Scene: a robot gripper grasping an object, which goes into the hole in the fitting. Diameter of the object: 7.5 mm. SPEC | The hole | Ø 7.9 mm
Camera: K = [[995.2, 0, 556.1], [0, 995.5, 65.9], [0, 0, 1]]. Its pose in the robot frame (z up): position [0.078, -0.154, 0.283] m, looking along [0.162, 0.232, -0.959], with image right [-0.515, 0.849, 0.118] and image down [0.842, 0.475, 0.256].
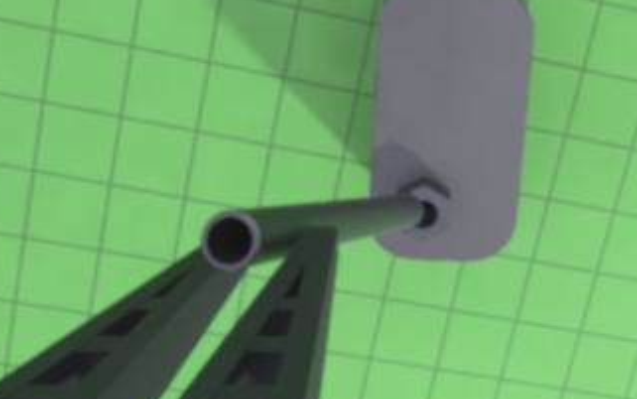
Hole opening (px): x=422, y=214
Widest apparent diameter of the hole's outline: 31 px
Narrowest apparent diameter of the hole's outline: 29 px
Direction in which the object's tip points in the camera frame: [0.06, 0.11, 0.99]
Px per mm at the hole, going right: 4.0
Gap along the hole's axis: 28.3 mm
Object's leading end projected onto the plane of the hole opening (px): x=409, y=165

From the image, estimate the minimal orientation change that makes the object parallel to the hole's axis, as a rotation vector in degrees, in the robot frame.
[-20, 13, 0]

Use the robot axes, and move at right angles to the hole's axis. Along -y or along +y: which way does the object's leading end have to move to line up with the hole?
+y

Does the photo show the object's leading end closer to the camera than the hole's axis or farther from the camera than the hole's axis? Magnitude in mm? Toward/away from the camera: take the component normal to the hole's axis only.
Closer, 13.1 mm

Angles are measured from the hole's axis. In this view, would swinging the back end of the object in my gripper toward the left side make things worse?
Yes

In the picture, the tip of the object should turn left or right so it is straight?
left

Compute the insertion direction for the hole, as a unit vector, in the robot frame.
[0.00, 0.00, -1.00]

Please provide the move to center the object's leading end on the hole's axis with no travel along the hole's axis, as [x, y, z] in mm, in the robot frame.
[10.0, 9.3, 0.0]

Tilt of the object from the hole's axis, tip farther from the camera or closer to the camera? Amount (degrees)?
Farther, 20.6 deg

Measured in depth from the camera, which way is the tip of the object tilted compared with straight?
Away from the camera
